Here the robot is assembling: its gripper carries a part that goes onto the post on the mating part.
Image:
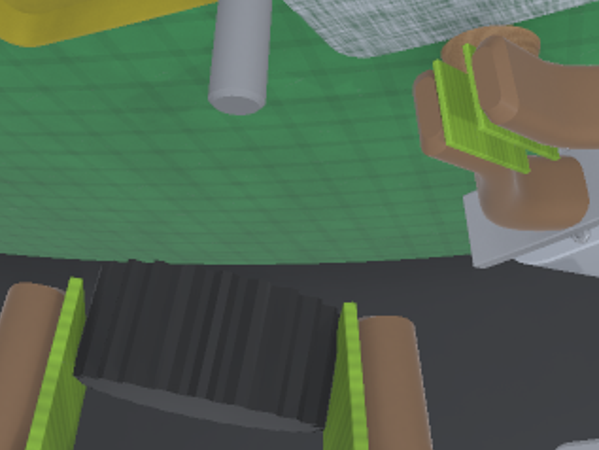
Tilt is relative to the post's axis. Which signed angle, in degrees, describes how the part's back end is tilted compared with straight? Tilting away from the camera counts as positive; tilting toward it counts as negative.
-2°

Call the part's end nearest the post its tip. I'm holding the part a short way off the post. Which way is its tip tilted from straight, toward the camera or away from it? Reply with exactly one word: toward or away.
away

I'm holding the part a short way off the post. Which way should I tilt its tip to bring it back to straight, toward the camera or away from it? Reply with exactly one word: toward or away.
toward

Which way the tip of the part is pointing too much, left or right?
It points too much to the right.

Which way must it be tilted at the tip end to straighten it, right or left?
left

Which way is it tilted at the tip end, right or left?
right

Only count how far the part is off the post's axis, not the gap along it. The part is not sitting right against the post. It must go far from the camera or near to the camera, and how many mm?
Near to the camera, by 2 mm.
